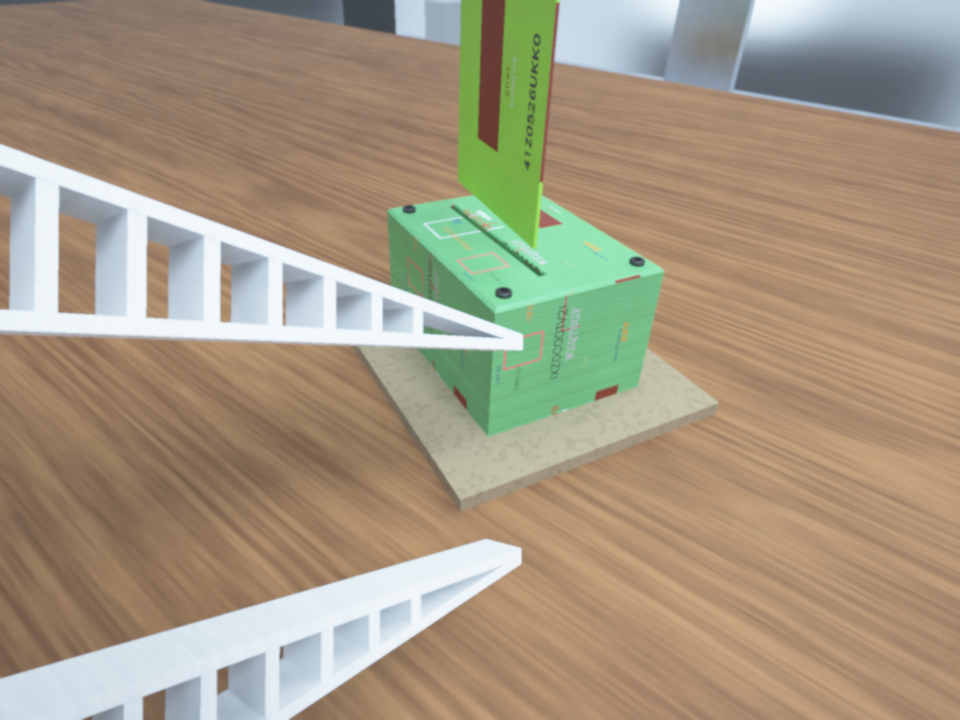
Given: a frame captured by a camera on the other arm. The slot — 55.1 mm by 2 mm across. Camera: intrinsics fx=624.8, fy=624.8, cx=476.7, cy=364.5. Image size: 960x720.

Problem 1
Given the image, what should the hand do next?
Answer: Turn the held plastic card 5° counterclockwise, as seen from its top. Then push it straight in.
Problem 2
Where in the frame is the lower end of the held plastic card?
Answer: (492, 211)
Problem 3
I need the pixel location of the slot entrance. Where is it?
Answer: (492, 236)
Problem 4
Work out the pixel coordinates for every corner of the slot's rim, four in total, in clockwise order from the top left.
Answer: (449, 205), (454, 204), (544, 273), (538, 275)
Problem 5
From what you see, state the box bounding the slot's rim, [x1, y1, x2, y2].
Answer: [449, 204, 544, 275]
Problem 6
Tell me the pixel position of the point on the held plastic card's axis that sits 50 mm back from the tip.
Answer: (502, 16)
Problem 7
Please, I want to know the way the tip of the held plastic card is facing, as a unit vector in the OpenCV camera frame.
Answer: [-0.03, 0.81, 0.58]
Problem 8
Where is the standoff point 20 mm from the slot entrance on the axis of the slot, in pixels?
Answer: (495, 169)
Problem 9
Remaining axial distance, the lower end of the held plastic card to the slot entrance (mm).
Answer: 7.7 mm
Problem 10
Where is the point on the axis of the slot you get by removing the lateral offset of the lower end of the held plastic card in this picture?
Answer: (493, 211)
